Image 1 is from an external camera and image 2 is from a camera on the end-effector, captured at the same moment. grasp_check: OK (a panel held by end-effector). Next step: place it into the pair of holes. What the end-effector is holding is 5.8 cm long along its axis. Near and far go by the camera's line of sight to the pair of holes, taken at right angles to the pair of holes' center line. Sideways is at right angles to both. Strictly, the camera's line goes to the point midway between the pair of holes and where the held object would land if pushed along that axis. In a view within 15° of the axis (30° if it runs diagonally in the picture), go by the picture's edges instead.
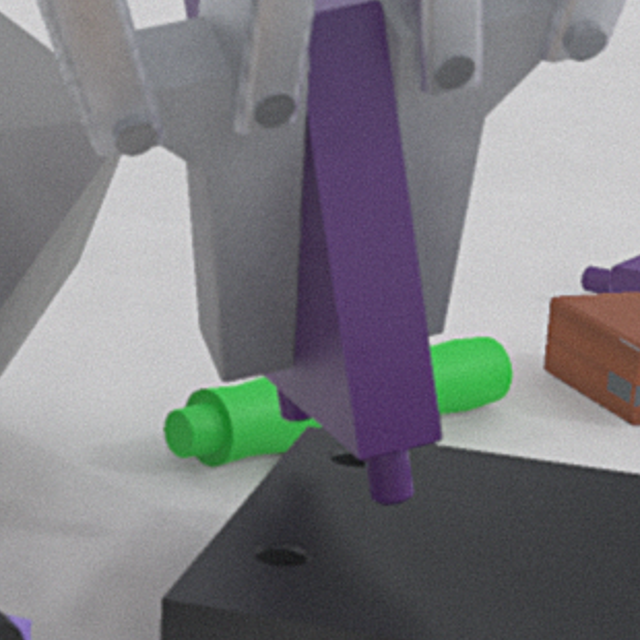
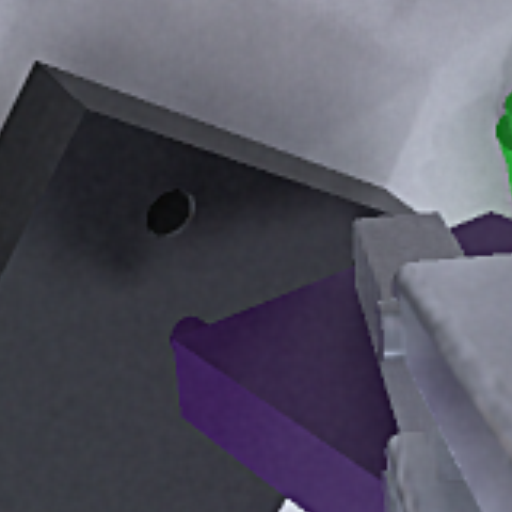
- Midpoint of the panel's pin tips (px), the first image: [343, 456]
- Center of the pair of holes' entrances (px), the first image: [320, 504]
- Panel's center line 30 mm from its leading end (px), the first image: [307, 221]
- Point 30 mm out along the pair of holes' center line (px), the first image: [336, 269]
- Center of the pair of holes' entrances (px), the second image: [276, 245]
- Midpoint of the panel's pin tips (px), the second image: [306, 285]
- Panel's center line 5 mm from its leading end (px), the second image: [331, 298]
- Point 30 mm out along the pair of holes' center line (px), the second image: [425, 379]
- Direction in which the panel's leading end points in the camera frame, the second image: [-0.55, -0.24, 0.80]
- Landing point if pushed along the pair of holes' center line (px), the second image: [280, 261]
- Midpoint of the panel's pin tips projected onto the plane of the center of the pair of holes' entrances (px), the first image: [340, 501]

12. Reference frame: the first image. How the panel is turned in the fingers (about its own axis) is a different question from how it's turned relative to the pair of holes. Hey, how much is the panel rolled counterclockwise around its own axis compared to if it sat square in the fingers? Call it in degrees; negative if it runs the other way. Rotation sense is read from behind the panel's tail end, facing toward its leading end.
0

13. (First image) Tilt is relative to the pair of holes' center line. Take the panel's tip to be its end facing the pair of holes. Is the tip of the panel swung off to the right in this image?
Yes.

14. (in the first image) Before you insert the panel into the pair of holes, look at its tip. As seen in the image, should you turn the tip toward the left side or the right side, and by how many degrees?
The left side, 12 degrees

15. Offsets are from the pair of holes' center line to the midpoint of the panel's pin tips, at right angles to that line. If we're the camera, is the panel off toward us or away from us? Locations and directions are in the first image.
away from us

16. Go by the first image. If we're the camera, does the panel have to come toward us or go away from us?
toward us

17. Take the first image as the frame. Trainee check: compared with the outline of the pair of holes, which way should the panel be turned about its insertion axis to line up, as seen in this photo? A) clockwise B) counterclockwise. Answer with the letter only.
A

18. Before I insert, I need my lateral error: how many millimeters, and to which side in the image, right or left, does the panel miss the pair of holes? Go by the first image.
2.4 mm, right

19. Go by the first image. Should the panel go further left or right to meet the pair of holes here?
left
